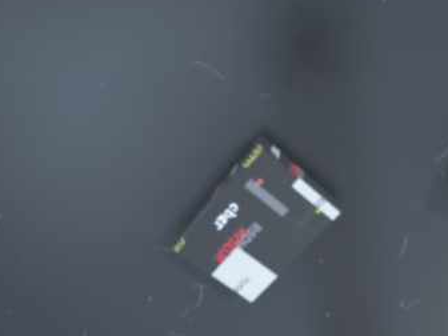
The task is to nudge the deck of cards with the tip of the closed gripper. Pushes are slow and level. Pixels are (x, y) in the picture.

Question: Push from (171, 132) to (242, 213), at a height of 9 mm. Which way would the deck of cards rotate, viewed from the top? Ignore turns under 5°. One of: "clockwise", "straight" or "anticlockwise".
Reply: straight
